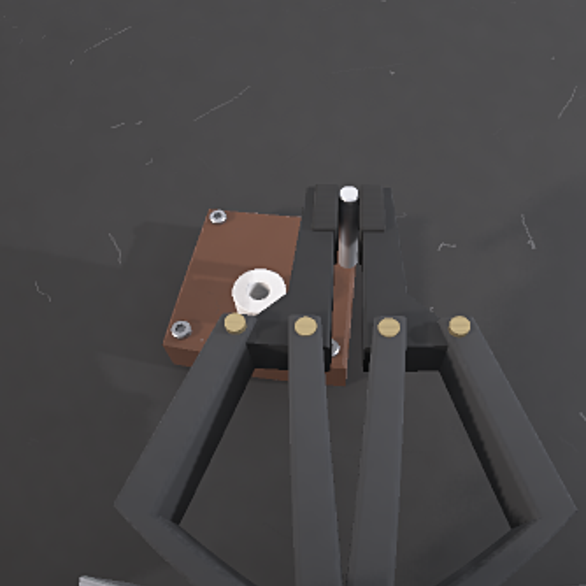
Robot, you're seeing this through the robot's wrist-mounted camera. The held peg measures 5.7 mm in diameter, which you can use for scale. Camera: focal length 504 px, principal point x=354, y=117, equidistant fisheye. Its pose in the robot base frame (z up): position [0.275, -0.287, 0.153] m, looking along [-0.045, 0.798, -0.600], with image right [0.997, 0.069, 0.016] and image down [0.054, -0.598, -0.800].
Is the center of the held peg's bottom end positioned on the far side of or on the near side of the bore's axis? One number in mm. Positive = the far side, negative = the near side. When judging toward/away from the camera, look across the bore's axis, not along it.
6.4
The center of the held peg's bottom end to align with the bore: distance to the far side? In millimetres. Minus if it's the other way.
-6.4
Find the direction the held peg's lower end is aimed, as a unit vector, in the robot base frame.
[0.00, 0.00, -1.00]
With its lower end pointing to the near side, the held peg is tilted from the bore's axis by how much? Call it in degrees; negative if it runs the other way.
0
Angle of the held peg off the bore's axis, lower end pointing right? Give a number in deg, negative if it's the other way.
0
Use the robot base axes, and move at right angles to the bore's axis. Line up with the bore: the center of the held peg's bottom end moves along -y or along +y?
-y
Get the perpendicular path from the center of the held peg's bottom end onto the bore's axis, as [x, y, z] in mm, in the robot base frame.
[-26.0, -12.2, 0.0]
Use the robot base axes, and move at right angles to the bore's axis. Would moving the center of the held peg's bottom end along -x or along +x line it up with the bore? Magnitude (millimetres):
-x, 26.0 mm
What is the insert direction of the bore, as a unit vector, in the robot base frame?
[0.00, 0.00, -1.00]
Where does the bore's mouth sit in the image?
x=258, y=289
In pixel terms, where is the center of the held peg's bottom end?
x=347, y=261
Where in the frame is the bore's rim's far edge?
x=258, y=280
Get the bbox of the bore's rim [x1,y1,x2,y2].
[247, 280, 269, 298]
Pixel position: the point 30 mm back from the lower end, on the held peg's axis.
x=349, y=194
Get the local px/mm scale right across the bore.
3.3
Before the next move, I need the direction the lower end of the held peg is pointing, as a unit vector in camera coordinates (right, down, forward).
[-0.02, 0.80, 0.60]
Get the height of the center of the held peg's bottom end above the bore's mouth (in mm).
1.6 mm
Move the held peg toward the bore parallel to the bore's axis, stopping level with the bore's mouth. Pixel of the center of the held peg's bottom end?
x=347, y=264
